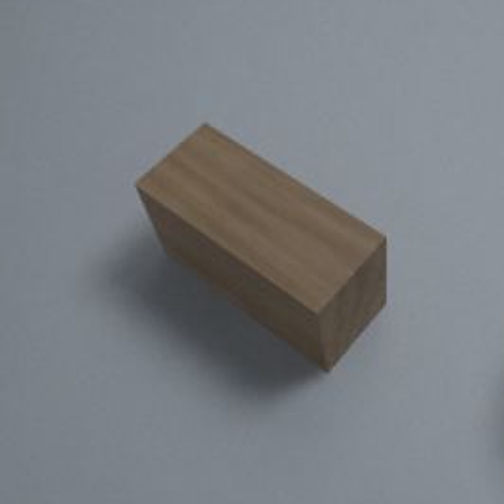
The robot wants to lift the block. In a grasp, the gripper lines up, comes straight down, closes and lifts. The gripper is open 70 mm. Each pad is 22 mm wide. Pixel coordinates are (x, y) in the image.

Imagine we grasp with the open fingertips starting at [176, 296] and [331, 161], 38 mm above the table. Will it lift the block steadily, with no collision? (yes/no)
yes
